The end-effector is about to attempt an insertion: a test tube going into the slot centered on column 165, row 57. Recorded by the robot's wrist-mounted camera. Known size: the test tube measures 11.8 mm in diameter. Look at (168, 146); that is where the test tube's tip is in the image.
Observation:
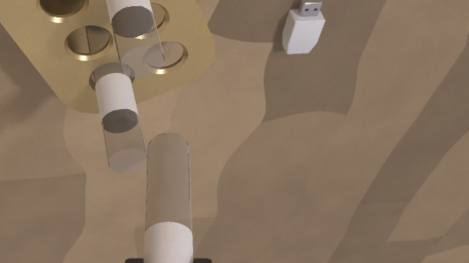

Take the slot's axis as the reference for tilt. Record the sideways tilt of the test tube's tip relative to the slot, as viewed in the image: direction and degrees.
Right, 10°
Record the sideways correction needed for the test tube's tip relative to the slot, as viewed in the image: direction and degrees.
Left, 10°
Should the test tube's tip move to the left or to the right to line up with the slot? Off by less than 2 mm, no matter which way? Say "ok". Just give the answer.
Right
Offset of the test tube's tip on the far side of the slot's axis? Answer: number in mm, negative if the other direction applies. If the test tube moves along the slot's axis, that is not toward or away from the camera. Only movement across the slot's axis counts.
-9
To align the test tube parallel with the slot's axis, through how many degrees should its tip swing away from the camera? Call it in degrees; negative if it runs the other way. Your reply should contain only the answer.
-9
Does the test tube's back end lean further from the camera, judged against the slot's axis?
No
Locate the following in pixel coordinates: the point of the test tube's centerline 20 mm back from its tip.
(168, 202)
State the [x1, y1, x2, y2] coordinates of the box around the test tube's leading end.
[149, 132, 187, 158]
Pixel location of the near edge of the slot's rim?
(161, 44)
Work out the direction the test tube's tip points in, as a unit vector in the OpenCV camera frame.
[0.00, -0.62, 0.79]
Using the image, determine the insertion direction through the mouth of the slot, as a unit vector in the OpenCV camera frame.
[-0.20, -0.70, 0.69]
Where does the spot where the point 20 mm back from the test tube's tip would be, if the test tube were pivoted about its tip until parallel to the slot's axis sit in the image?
(183, 207)
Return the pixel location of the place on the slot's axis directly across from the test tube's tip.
(192, 157)
